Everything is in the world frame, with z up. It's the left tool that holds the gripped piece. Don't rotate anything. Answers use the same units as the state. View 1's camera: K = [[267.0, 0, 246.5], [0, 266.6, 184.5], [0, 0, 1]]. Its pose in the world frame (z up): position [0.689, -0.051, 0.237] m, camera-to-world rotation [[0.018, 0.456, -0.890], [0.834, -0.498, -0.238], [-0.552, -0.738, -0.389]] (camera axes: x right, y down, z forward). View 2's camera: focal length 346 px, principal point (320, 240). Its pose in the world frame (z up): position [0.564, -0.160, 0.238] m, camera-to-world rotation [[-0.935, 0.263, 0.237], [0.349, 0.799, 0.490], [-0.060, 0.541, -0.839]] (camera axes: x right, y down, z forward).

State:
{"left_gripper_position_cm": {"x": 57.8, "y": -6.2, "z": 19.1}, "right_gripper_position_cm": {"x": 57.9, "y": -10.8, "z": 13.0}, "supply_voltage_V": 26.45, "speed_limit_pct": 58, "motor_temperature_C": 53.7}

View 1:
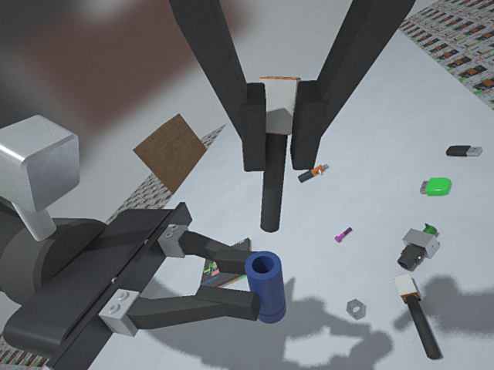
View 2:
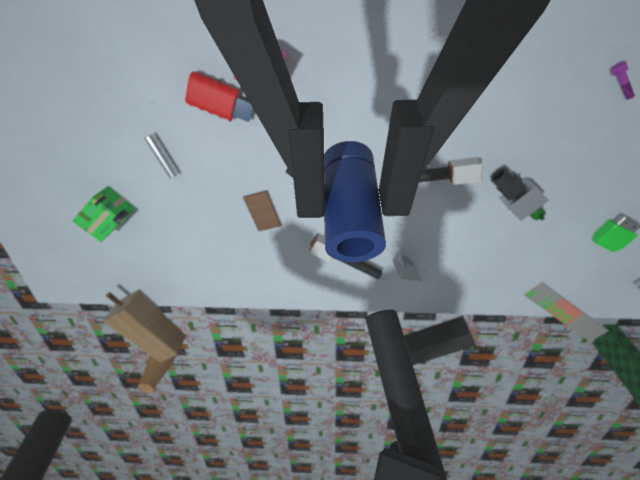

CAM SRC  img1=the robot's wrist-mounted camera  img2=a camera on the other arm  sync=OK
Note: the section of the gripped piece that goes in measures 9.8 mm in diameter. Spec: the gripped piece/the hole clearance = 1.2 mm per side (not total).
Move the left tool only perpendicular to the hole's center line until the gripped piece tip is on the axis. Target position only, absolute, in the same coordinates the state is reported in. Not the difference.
{"x": 58.2, "y": -6.8, "z": 19.3}

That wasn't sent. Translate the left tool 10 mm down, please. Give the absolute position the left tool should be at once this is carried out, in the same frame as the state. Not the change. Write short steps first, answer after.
Now at {"x": 57.8, "y": -6.2, "z": 19.1}
Move by {"x": 0.0, "y": 0.0, "z": -1.0}
x: 57.8 + 0.0 = 57.8
y: -6.2 + 0.0 = -6.2
z: 19.1 - 1.0 = 18.1
So: {"x": 57.8, "y": -6.2, "z": 18.1}
